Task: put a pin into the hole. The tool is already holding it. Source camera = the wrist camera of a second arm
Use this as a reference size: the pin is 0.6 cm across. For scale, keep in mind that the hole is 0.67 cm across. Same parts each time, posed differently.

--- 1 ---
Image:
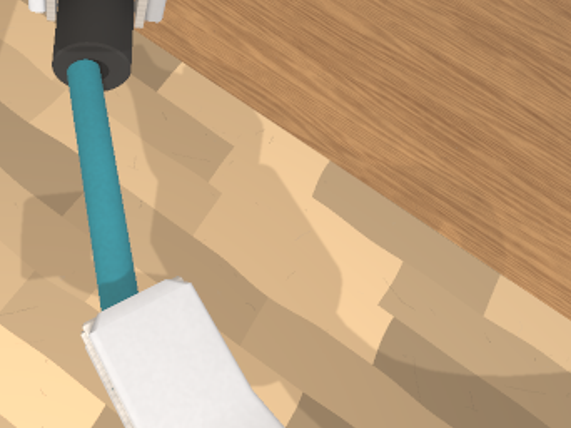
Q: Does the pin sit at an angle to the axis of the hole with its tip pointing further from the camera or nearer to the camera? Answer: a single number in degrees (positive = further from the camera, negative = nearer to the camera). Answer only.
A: 5

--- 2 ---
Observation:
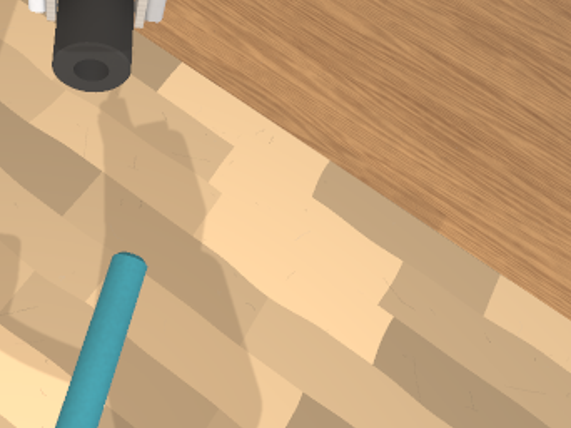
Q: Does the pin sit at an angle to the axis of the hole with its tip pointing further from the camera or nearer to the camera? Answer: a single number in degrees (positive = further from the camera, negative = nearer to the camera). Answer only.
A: 2

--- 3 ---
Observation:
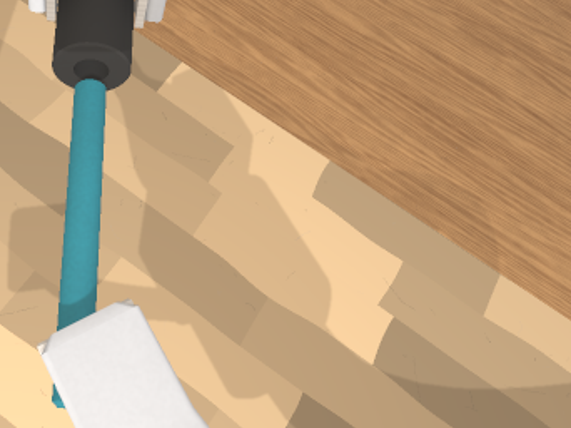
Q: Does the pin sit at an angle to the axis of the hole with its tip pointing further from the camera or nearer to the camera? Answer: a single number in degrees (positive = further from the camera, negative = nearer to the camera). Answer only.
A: 3

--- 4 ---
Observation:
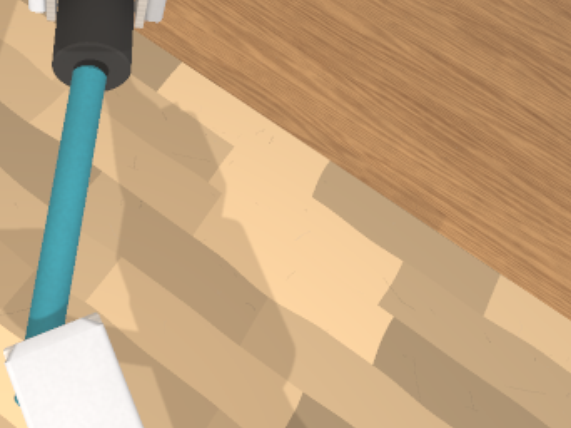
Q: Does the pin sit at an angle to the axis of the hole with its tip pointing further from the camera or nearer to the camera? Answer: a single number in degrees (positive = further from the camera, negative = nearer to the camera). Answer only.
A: -9

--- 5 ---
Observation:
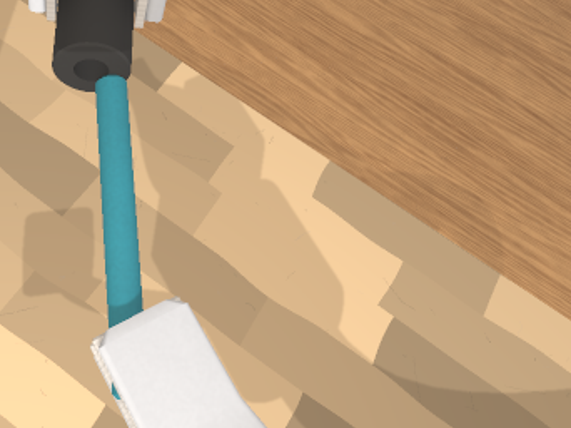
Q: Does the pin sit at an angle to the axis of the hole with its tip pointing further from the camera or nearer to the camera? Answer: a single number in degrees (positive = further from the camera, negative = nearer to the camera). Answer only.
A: -3

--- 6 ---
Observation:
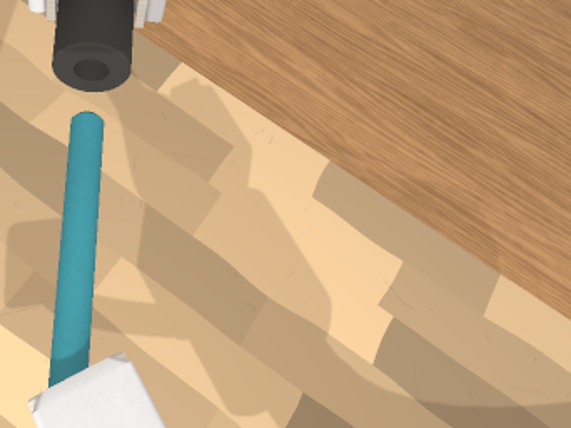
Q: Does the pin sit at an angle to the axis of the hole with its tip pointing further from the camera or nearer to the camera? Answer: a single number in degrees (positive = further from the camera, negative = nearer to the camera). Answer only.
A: 0

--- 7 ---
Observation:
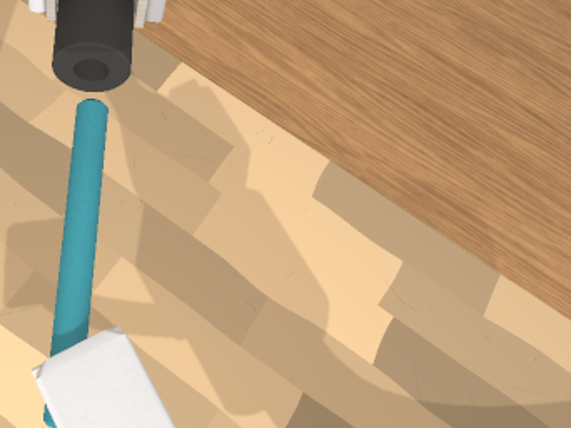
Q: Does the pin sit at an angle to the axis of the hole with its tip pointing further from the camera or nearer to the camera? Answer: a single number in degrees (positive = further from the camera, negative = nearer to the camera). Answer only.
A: -4

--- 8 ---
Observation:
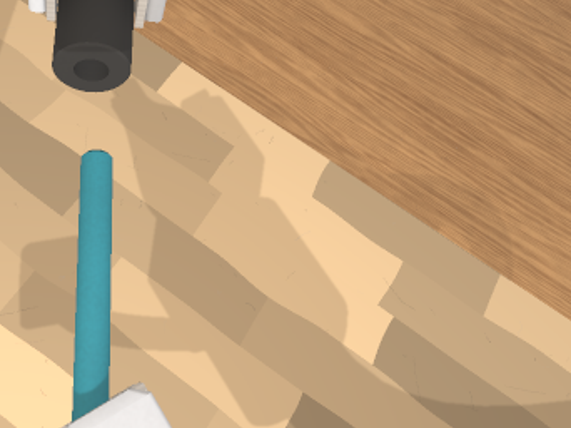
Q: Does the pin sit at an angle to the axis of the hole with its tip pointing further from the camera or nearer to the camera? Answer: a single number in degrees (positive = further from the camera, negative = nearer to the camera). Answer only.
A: -1
